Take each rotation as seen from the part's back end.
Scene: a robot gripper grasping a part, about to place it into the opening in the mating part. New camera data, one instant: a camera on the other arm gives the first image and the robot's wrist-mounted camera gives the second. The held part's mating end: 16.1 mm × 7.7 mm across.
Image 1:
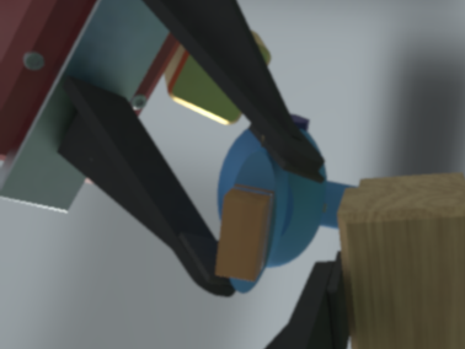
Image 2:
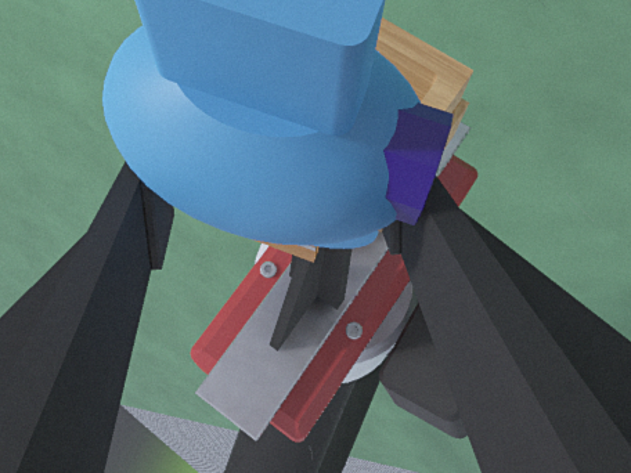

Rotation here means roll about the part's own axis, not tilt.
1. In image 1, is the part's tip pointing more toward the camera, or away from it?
Toward

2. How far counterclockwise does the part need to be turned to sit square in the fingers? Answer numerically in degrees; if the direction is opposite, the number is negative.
+24.5

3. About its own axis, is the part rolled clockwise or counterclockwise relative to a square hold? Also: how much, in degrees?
24.5° clockwise

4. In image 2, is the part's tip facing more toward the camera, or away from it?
Away
